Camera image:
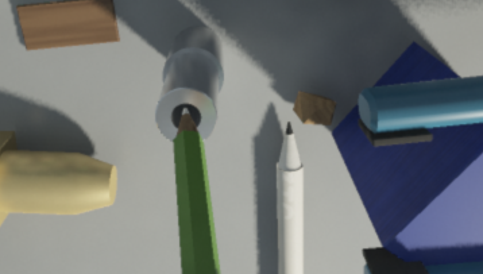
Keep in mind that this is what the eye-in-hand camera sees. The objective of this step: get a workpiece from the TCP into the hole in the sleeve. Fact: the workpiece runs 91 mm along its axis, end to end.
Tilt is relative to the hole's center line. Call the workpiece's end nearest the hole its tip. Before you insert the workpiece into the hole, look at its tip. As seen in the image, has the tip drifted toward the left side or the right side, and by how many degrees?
The left side, 10 degrees
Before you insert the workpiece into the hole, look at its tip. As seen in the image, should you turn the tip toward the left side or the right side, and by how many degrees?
The right side, 10 degrees
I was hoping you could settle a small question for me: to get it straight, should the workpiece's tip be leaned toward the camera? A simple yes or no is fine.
No
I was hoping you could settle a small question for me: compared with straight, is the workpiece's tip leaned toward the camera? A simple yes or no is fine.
Yes
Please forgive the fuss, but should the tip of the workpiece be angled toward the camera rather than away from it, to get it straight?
No
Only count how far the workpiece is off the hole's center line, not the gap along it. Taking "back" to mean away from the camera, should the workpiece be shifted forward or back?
back
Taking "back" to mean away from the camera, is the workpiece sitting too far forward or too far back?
too far forward
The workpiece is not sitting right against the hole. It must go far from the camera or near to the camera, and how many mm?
Far from the camera, by 4.8 mm.
